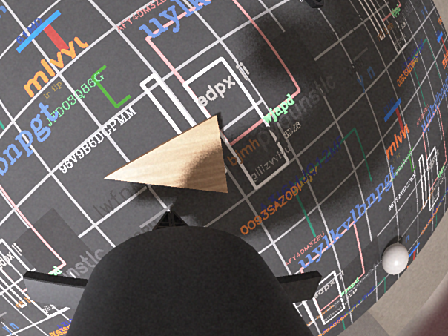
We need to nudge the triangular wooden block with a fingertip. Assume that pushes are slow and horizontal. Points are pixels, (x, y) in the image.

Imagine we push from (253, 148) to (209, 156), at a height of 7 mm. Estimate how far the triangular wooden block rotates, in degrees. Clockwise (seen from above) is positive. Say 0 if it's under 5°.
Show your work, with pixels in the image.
In the image, it goes mostly left.
The center of mass is at (182, 161).
The push's line passes through the center of mass.
Pushing left, through the center of mass, slides it with almost no turn.
Answer: 0
